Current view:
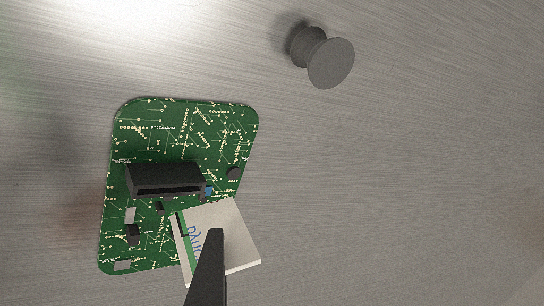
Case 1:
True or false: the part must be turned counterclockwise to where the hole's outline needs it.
False
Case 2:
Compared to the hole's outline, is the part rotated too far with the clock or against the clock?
against
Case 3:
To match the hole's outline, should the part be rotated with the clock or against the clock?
with
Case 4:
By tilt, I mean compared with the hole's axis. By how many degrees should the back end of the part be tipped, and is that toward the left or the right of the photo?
5°, toward the right.
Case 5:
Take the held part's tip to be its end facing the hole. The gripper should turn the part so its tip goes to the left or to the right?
So the tip goes to the left.
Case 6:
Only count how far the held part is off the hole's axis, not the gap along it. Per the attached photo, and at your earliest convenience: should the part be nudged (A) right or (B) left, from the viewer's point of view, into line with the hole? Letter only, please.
B
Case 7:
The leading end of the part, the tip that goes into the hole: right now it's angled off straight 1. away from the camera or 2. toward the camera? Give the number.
1
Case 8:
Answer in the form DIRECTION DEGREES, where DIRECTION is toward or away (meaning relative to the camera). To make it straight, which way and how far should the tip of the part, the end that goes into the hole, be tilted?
toward 5
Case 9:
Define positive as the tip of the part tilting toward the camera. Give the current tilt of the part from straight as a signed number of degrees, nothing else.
-5
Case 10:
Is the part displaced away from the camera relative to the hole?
Yes
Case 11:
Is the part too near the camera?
No
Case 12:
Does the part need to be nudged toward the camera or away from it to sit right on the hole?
Toward it
